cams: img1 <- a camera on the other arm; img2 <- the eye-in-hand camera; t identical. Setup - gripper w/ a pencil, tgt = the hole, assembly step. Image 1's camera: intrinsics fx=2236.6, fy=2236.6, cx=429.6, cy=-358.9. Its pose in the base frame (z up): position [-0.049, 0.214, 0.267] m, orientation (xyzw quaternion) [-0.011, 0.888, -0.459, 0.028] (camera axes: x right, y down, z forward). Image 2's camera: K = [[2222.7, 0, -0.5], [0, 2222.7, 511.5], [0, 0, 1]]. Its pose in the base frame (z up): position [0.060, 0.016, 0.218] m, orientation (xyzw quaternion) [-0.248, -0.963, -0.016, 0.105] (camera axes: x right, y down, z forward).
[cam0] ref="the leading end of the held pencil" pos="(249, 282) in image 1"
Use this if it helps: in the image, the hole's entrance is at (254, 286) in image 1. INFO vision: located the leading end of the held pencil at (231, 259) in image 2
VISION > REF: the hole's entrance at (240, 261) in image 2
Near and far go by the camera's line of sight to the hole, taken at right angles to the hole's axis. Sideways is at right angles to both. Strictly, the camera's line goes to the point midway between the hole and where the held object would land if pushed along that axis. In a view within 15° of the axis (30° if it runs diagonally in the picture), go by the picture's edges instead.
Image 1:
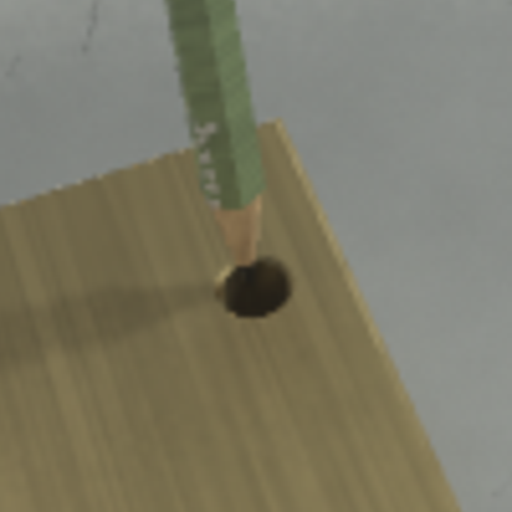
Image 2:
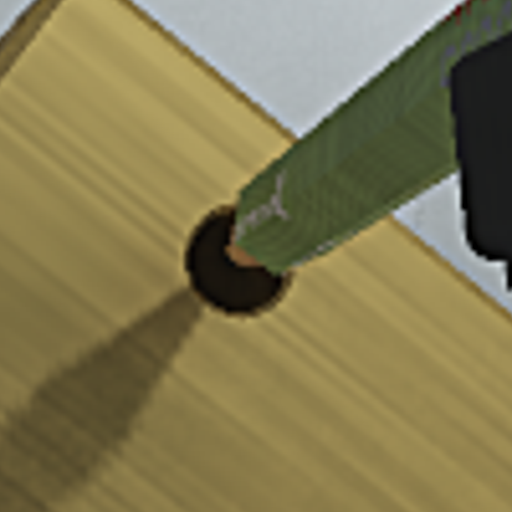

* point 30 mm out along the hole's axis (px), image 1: (234, 130)
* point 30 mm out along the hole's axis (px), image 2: (363, 209)

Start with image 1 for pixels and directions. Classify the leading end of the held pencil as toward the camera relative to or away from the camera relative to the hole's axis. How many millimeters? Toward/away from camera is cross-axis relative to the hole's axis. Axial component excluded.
away, 1 mm
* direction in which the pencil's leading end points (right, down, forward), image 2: [-0.13, 0.06, 0.99]
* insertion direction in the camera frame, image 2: [-0.21, 0.02, 0.98]
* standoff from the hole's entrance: 0 mm

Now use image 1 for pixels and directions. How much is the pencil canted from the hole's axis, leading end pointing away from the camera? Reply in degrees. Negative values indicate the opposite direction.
-5
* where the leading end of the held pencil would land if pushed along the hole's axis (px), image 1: (250, 283)
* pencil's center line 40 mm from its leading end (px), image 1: (208, 53)
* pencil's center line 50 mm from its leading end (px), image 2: (406, 131)
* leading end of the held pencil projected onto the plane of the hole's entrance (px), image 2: (231, 259)
